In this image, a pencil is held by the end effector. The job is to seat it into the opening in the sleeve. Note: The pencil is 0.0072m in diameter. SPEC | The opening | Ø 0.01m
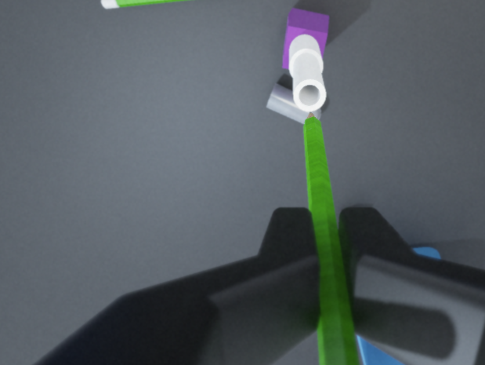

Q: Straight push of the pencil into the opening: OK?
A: Yes. It's lined up and straight, so guide it straight in.

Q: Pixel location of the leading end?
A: (310, 112)

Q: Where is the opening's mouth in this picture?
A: (309, 95)

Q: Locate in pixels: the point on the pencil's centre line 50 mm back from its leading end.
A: (318, 181)

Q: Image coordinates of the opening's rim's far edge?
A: (310, 106)

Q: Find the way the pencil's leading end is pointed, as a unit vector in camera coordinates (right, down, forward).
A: [0.00, -0.65, 0.76]

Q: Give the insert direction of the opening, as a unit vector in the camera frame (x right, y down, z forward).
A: [0.00, -0.66, 0.76]

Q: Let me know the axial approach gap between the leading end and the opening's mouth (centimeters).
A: 1.8 cm

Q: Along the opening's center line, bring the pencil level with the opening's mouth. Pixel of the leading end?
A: (308, 95)
